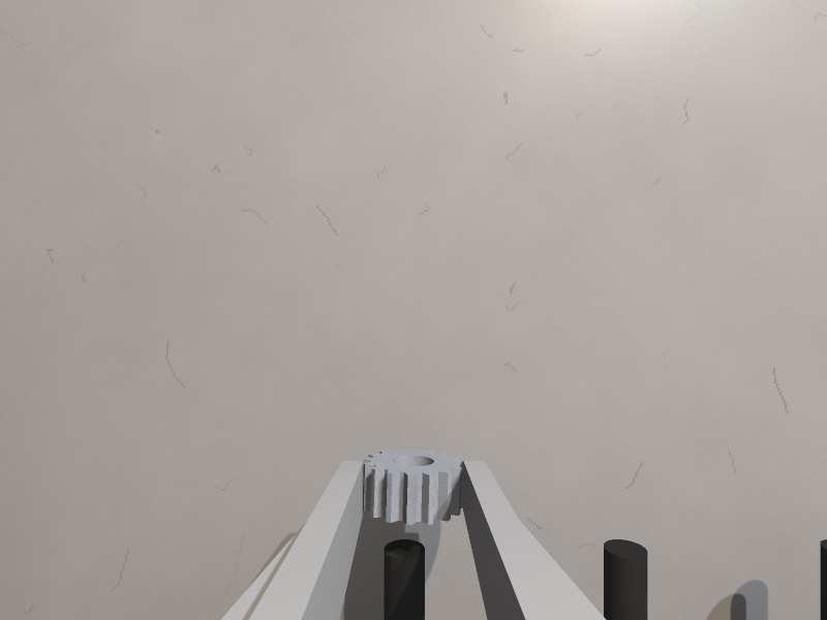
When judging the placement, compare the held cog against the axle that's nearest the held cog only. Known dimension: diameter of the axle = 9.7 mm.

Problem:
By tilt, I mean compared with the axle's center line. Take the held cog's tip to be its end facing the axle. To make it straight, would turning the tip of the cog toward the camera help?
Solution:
No

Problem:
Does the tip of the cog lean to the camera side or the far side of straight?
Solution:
It leans to the camera side, by 2°.

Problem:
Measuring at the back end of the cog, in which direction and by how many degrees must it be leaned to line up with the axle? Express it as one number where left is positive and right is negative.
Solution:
+2°

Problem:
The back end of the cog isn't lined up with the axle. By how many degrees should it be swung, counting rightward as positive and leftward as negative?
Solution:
-2°

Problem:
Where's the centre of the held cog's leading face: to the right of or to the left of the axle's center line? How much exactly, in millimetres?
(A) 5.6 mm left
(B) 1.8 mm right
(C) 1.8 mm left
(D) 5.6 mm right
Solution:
B

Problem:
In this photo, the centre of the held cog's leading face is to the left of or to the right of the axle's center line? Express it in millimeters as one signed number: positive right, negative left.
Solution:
1.8
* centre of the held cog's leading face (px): (412, 505)
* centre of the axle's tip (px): (404, 548)
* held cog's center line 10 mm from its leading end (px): (413, 463)
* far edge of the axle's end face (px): (404, 539)
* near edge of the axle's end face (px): (404, 558)
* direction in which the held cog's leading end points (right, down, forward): [-0.03, 1.00, -0.03]
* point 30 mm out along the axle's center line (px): (404, 422)

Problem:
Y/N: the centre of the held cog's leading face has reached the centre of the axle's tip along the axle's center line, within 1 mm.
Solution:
no
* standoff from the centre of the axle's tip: 10.0 mm
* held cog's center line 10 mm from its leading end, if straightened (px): (412, 463)
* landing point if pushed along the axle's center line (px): (412, 546)
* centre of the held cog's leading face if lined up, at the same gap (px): (404, 506)
